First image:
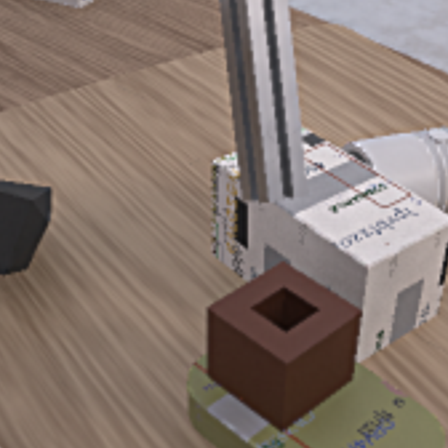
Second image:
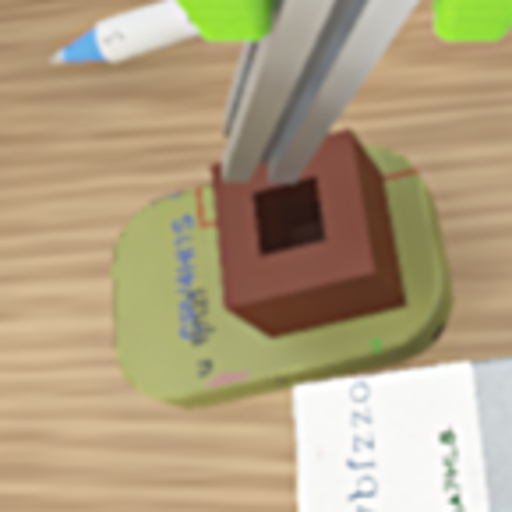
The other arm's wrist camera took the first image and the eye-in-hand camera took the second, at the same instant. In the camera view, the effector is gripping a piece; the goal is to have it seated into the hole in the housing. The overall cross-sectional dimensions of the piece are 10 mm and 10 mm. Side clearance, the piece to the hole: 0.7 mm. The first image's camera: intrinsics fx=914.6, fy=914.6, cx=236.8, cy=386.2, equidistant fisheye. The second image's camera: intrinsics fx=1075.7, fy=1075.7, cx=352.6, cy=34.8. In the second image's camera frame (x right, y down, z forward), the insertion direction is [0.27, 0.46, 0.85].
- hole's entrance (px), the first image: [285, 308]
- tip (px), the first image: [274, 198]
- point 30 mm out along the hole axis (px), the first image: [292, 198]
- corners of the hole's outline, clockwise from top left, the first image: [249, 308], [284, 286], [320, 309], [286, 332]
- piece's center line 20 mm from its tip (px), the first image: [264, 103]
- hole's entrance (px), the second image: [288, 216]
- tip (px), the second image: [259, 147]
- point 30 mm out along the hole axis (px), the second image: [218, 148]
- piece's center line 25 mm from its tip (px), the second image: [280, 100]
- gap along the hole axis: 27.4 mm
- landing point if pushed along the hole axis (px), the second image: [318, 210]
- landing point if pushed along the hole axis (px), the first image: [269, 297]
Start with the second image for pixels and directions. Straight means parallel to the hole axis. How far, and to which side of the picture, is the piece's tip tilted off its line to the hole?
26° to the left
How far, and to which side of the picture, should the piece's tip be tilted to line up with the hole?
26° to the right
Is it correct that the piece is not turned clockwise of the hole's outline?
No
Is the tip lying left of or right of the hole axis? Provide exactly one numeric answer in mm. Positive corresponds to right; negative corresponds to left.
5.1
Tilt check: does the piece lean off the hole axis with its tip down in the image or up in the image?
up
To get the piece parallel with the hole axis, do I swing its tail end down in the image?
no
